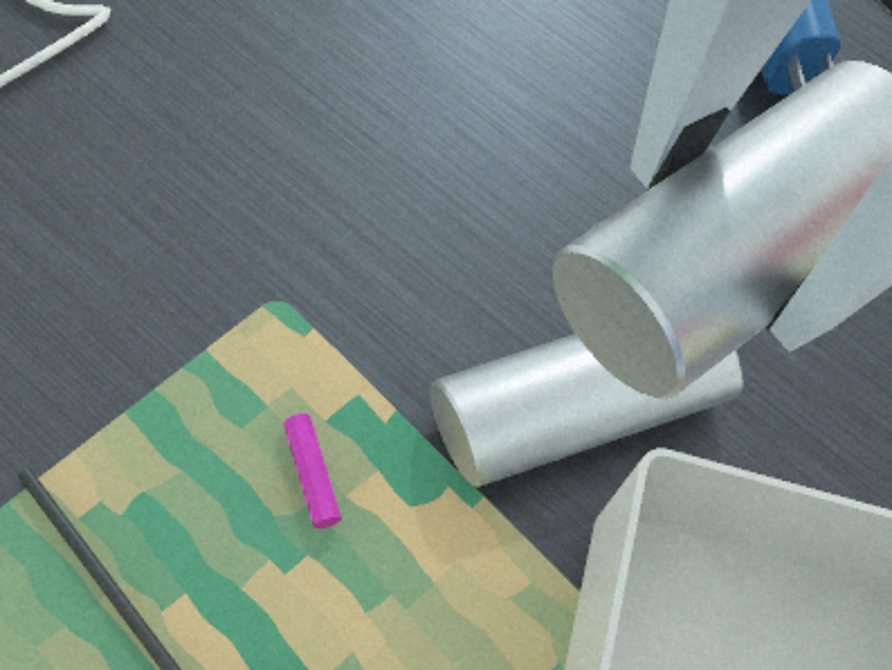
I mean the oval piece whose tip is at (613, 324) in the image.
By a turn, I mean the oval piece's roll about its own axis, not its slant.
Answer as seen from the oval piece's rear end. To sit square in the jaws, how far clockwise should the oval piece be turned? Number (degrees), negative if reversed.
11
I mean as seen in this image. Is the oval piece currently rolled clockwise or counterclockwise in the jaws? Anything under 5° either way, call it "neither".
Clockwise
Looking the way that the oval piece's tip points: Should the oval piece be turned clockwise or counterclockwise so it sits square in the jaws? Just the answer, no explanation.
Clockwise
